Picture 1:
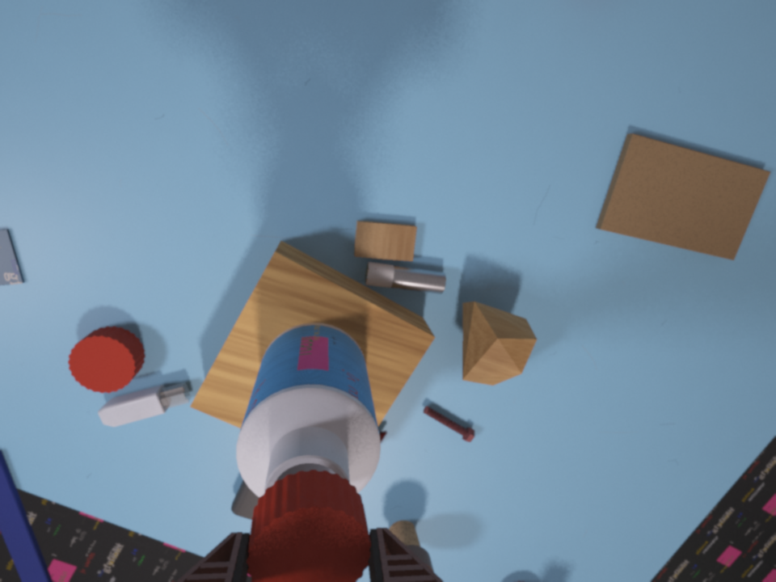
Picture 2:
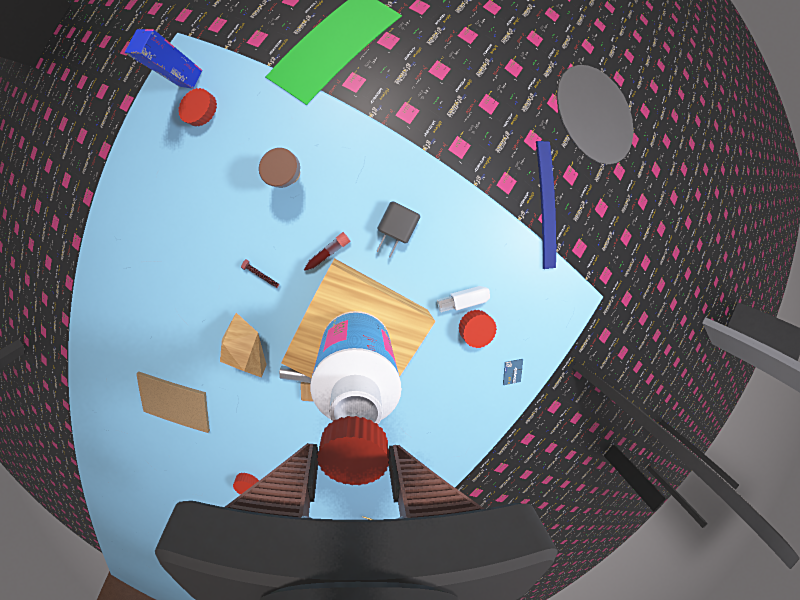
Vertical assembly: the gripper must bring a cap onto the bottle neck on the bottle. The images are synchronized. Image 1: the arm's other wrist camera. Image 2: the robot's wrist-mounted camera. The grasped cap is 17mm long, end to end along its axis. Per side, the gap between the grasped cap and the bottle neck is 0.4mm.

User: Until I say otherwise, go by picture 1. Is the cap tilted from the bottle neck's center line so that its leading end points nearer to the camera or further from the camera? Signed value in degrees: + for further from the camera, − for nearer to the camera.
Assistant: 0

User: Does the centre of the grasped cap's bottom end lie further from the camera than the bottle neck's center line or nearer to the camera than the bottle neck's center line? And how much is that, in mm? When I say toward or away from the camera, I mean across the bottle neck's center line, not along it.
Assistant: nearer, 5.8 mm

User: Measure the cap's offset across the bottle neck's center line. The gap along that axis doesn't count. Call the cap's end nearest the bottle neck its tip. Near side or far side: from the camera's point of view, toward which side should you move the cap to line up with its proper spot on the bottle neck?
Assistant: Far side

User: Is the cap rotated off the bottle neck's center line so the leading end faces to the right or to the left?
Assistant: left

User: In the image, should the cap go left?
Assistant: Yes

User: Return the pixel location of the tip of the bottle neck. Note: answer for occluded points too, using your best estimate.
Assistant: (307,493)

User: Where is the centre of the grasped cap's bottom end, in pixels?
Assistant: (309,517)

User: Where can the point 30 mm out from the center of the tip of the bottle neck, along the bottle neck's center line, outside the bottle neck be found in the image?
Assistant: (304,557)

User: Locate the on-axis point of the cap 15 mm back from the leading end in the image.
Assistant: (310,552)

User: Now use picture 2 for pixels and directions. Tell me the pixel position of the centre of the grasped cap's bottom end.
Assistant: (354,441)

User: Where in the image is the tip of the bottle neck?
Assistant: (356,413)

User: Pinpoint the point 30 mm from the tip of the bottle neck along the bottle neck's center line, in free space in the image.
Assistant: (356,447)

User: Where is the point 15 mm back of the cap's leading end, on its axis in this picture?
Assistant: (353,460)

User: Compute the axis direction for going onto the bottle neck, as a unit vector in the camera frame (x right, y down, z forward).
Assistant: [-0.13, -0.27, 0.95]

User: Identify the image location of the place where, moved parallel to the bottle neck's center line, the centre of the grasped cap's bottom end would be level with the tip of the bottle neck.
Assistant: (354,421)

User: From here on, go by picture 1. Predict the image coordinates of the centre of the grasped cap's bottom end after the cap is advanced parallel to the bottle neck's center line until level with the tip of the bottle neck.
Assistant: (310,480)
